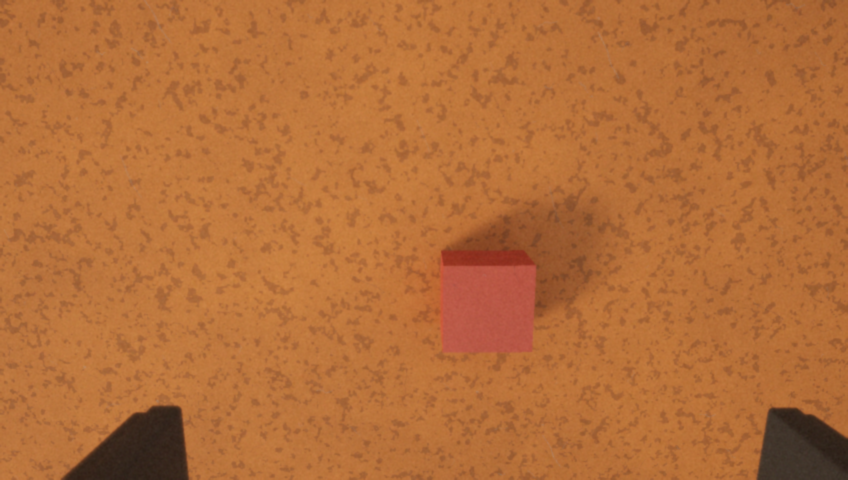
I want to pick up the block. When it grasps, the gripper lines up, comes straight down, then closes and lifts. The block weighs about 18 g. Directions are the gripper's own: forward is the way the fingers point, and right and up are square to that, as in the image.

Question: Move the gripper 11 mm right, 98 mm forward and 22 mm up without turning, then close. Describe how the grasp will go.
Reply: It's held firmly, and lifts cleanly.

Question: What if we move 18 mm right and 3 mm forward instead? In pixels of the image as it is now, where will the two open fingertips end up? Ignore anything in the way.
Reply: (296, 458) and (844, 459)

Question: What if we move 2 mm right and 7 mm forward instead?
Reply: (216, 444) and (744, 445)
